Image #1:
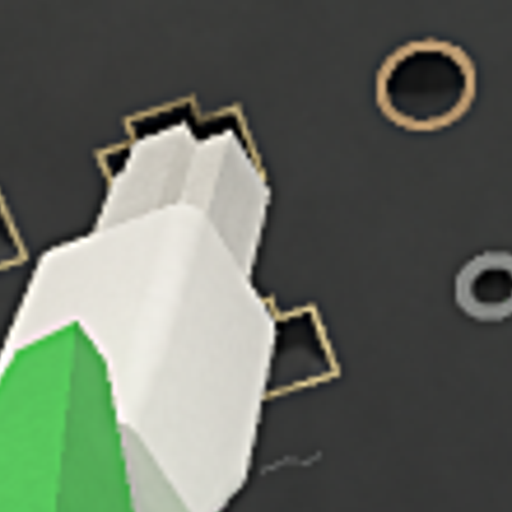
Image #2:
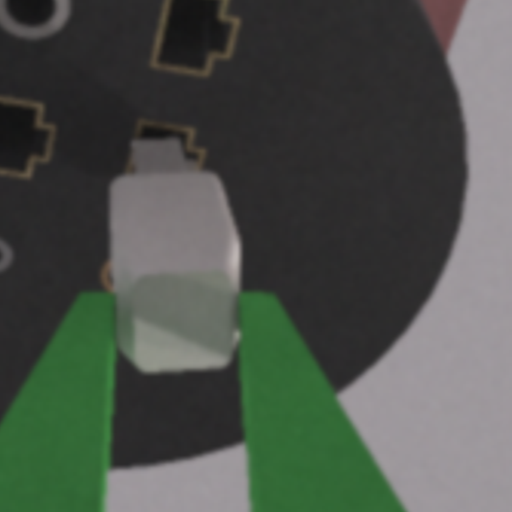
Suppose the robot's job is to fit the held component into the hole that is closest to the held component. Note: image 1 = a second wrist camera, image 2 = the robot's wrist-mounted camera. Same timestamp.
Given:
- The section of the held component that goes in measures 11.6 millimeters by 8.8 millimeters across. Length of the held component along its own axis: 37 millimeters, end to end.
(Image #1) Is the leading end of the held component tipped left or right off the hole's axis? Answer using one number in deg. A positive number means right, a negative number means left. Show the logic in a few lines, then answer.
Leading end at (192, 182)
20 mm back along its center line: (144, 335)
If it were straight, that would be at (215, 327)
The difference has a component of 71.3 px left
At about 13.35 px/mm, that's 71.3 / 13.35 = 5.3 mm
Its rear end leans asin(5.3 / 20) = 15° that way, so its leading end points right
Answer: 15
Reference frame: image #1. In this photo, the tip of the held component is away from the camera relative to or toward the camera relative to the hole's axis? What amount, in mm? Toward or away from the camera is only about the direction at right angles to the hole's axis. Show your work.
Image #1: leading end at (192, 182), hole at (181, 166)
Image #2: leading end at (156, 177), hole at (157, 160)
Let g be the gap along the axis, d the offset away from image #1's camera, and s the offset to the right in image #1
s ≈ 0.7 mm
In image #1 it looks 1.4 mm out along the axis: 0.53 g + 0.85 d = 1.4
In image #2 it looks 2.3 mm out along the axis: 0.62 g - 0.29 d + 0.73 s = 2.3
Solving: g = 2.8 mm, d = -0.1 mm
Answer: Toward, 0.1 mm
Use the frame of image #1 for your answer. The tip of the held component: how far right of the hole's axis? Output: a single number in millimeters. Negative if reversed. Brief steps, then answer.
Leading end at (192, 182), hole at (181, 166)
Gap along the axis ≈ 2.9 mm
Pushed straight in, it lands at (189, 164)
Its miss has a component of 8.2 px right
Scale that way ≈ 11.48 px/mm
Offset = 8.2 / 11.48 = 0.7 mm
Answer: 0.7
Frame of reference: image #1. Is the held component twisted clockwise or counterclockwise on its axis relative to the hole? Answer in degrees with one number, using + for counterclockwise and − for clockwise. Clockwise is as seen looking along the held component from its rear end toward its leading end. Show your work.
Across its leading end, its midline runs from (135, 203) to (250, 159)
Matched to the hole, that would run from (130, 192) to (256, 171)
So it's rolled about 12° counterclockwise
Answer: 12
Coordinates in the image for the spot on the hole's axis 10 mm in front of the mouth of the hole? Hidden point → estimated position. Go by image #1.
(191, 231)
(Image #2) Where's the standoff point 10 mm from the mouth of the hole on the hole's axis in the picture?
(157, 207)
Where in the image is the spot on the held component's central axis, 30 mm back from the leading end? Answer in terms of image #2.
(177, 289)
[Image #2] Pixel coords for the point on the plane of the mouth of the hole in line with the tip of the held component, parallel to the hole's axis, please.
(156, 164)
